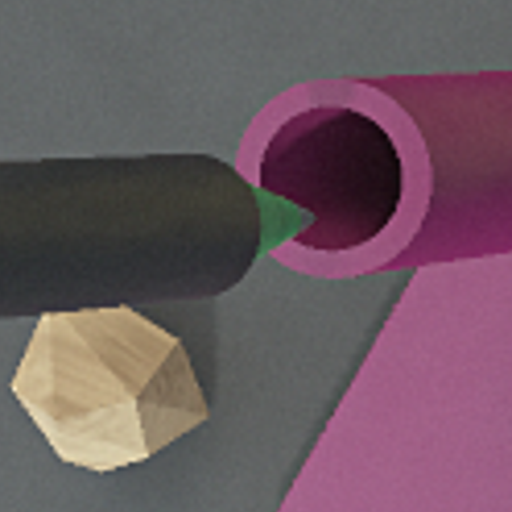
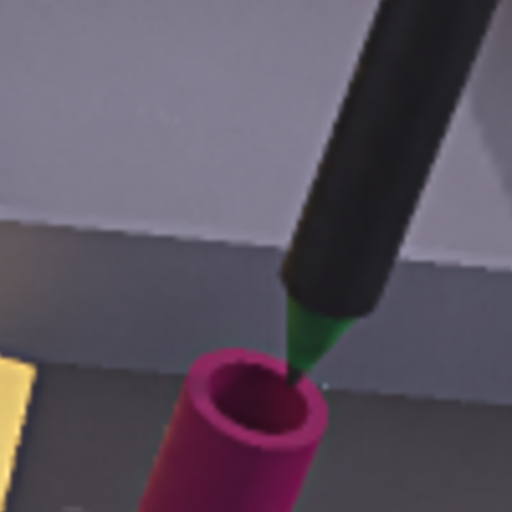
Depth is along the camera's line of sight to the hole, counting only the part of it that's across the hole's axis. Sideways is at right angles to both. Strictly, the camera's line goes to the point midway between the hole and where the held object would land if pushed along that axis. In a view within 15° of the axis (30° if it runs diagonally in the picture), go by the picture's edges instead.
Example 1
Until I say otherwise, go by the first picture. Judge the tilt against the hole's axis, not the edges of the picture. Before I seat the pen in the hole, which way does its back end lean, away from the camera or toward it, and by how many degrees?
Away from the camera, by 2 degrees.
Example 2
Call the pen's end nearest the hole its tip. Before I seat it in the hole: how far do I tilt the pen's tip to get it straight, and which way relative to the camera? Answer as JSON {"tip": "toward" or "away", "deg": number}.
{"tip": "away", "deg": 2}
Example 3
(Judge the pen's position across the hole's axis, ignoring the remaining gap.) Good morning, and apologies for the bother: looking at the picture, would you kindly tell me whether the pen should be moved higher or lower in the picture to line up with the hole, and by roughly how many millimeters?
Higher, by 2.4 mm
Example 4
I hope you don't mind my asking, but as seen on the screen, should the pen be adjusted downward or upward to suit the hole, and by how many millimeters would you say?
Upward, 2.4 mm
